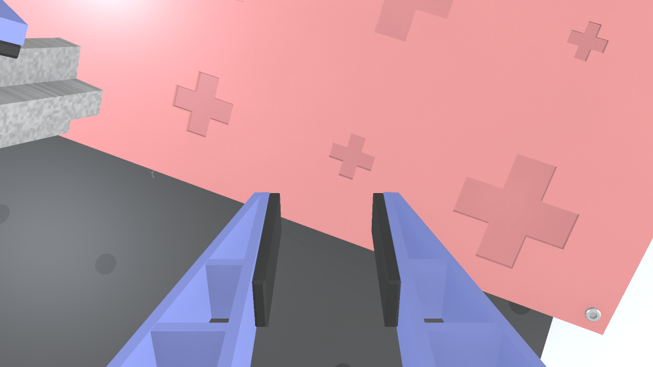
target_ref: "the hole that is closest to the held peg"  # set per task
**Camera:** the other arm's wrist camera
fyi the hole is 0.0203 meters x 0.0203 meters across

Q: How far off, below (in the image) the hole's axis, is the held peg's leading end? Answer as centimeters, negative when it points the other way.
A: -1.0
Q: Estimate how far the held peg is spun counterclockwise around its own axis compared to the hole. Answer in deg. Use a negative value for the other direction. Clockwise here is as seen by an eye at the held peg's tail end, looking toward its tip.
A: -2.1
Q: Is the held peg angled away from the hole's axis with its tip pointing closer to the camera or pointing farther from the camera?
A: closer
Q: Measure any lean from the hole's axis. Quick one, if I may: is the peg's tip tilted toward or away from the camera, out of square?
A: Toward
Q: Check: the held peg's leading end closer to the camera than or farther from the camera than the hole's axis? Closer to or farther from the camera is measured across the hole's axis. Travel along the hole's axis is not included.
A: closer
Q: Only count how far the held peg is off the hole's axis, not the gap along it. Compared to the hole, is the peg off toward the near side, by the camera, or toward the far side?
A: Toward the near side, 5 mm.
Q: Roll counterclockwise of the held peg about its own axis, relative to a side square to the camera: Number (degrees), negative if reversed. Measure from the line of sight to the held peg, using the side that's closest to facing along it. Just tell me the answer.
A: -25.6
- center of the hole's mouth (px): [201, 105]
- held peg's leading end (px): [66, 86]
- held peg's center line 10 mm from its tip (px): [27, 90]
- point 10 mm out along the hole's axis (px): [187, 108]
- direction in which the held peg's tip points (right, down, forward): [0.32, -0.26, 0.91]
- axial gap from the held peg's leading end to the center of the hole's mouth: 6.8 cm
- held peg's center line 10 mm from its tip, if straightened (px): [31, 89]
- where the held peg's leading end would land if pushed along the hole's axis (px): [207, 71]
